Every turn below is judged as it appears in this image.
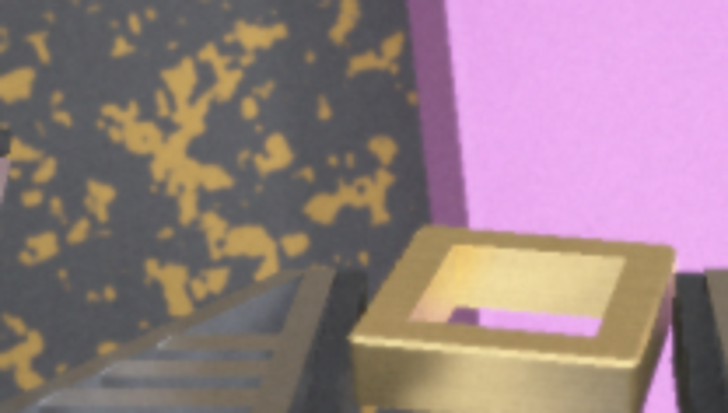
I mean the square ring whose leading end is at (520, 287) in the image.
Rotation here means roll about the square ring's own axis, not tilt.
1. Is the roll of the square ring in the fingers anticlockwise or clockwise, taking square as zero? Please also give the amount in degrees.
11° clockwise
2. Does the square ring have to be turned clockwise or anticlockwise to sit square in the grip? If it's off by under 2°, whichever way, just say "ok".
Anticlockwise
